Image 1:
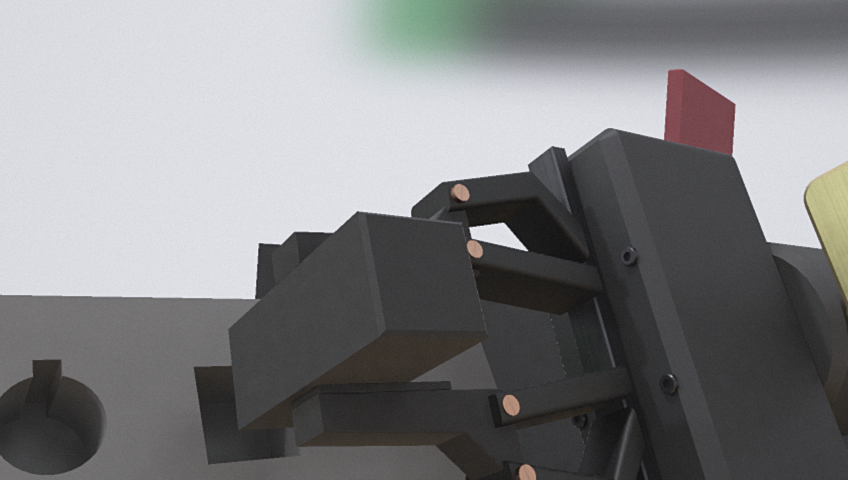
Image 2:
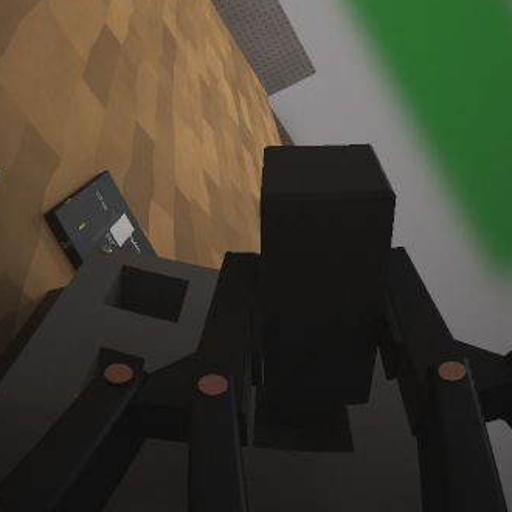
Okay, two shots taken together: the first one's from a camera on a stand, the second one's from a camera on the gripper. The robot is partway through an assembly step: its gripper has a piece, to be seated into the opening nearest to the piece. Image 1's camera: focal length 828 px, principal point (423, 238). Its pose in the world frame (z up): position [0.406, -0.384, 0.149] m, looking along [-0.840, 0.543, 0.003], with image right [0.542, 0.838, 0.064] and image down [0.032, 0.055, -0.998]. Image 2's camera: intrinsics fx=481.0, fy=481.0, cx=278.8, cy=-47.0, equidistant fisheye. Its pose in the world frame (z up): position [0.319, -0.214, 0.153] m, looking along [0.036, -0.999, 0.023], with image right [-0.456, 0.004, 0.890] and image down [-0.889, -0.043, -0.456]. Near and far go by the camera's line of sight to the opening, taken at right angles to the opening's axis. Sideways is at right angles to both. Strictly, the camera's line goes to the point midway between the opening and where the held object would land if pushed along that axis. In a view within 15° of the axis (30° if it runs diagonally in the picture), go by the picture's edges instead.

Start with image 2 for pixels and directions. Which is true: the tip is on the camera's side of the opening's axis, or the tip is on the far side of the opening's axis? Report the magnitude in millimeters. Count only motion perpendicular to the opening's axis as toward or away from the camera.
0 mm
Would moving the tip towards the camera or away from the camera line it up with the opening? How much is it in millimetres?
0 mm
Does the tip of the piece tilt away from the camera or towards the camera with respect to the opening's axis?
Away
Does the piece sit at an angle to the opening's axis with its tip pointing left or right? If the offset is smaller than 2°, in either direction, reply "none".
Right
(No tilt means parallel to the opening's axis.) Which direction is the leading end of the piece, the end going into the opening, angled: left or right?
right
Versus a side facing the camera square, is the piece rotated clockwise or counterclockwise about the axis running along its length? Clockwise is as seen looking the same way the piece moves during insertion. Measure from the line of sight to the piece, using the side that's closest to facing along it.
Counterclockwise
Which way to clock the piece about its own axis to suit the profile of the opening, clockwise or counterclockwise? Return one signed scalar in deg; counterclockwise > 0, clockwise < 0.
0
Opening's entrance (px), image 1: (250, 410)
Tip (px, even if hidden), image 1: (279, 378)
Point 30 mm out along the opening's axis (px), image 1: (294, 352)
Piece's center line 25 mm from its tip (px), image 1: (328, 343)
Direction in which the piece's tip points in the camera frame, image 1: [-0.55, 0.42, 0.72]
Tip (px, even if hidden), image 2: (313, 375)
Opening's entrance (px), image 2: (302, 417)
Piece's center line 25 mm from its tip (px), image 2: (317, 309)
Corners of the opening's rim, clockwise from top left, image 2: (256, 381), (343, 388), (354, 452), (252, 447)
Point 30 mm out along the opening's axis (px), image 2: (327, 348)
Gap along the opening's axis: 19 mm
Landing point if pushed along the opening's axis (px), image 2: (298, 416)
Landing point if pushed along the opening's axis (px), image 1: (251, 415)
